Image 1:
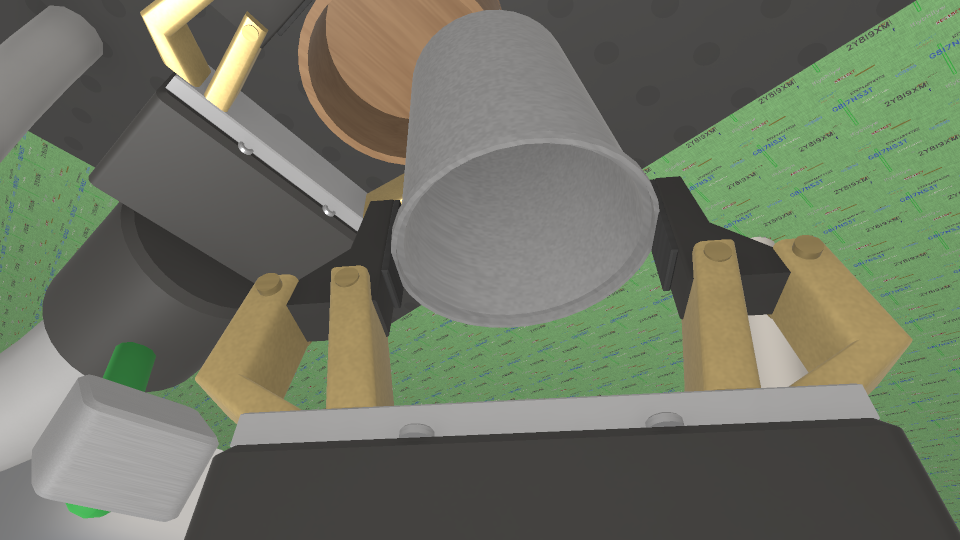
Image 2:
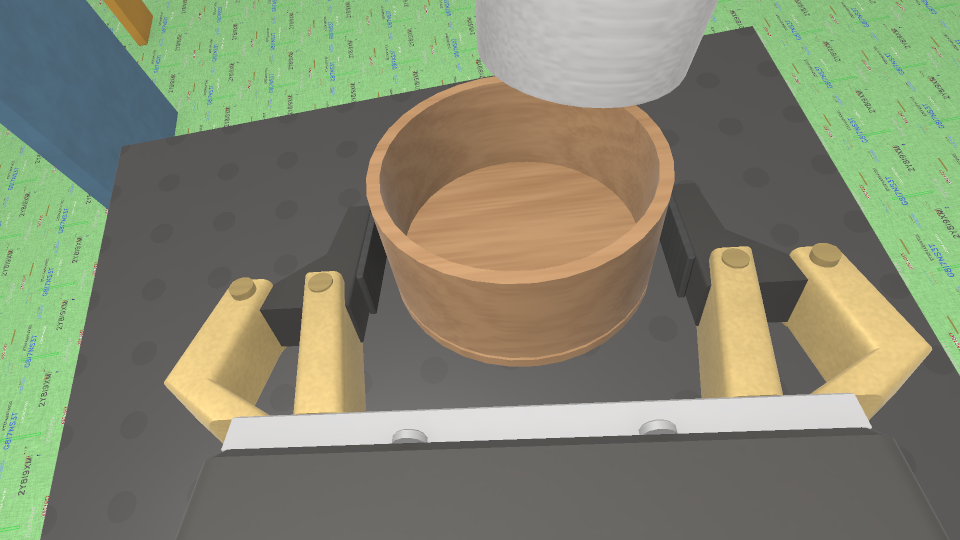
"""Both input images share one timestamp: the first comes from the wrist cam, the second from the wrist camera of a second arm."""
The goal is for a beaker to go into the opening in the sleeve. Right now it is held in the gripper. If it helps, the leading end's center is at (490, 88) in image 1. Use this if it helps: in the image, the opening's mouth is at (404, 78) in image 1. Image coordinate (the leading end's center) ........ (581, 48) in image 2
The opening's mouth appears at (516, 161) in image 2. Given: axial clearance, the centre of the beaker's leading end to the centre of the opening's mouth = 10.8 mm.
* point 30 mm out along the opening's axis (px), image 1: (391, 133)
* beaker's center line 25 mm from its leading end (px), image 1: (502, 142)
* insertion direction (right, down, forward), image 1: [0.01, -0.71, 0.70]
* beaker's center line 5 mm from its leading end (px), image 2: (585, 24)
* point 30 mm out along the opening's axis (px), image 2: (509, 15)
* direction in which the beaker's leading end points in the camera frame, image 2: [-0.04, 0.65, 0.76]
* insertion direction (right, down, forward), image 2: [0.09, 0.61, 0.79]
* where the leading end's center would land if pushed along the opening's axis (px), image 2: (578, 93)
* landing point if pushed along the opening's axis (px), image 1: (490, 70)
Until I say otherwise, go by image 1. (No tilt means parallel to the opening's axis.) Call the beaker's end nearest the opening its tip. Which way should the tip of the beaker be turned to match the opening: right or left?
Right
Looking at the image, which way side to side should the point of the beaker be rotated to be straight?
Right
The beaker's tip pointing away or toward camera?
toward
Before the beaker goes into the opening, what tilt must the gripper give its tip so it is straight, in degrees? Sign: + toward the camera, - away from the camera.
-3°
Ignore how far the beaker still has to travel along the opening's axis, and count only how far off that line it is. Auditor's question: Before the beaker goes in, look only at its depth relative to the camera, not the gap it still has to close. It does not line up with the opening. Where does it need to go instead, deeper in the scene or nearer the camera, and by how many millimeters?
Deeper in the scene, 6.3 mm
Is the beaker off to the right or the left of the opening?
It's off to the right.
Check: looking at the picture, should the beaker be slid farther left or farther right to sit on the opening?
Farther left
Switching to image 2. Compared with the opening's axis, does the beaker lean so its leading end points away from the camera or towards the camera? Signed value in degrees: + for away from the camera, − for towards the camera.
-3
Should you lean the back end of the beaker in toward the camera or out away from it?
toward
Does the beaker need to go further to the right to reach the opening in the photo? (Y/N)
N
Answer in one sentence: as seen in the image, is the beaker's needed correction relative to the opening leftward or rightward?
Its needed correction is leftward.
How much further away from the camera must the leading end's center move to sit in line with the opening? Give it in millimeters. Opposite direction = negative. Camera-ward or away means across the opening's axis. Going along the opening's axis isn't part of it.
-22.0
